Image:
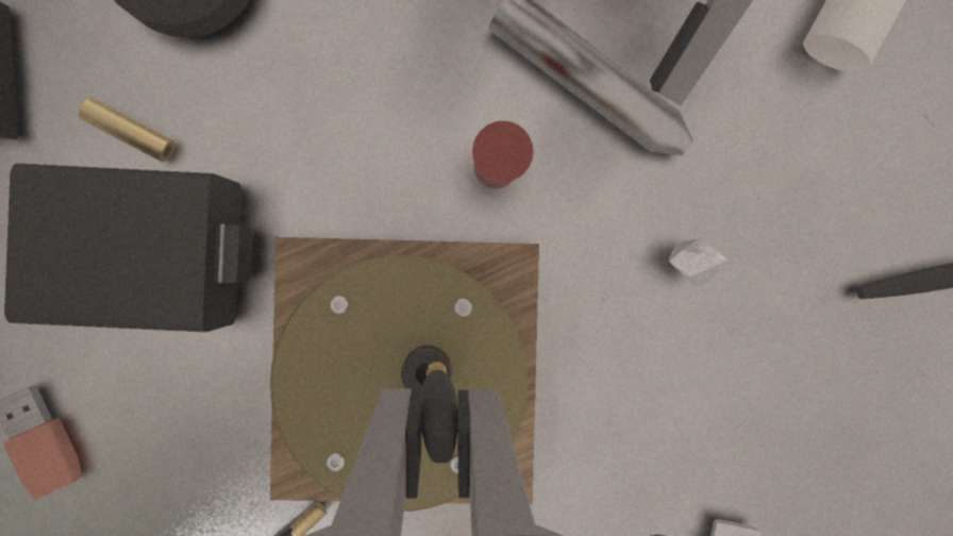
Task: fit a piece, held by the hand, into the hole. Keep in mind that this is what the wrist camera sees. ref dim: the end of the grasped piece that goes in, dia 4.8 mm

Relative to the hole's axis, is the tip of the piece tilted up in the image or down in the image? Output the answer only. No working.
up

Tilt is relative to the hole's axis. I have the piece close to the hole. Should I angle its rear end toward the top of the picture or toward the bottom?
Top

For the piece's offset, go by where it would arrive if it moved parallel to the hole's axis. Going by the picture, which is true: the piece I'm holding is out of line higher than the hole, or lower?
higher

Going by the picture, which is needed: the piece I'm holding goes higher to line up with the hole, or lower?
lower

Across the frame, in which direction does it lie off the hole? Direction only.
right

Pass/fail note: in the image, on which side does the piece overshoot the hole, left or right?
Right

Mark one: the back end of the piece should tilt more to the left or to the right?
left

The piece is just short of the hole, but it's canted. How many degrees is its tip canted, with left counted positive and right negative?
+2°
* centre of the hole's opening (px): (426,374)
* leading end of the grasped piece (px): (436,371)
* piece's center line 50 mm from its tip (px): (439,421)
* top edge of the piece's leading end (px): (436,361)
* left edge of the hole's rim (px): (415,374)
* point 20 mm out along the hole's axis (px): (423,387)

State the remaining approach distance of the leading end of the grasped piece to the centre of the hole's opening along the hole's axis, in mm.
Hard to tell when looking along the axis: about 0 to 16 mm. A look from the side would help.
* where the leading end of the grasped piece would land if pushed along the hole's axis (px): (436,371)
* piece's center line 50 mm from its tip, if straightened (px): (431,410)
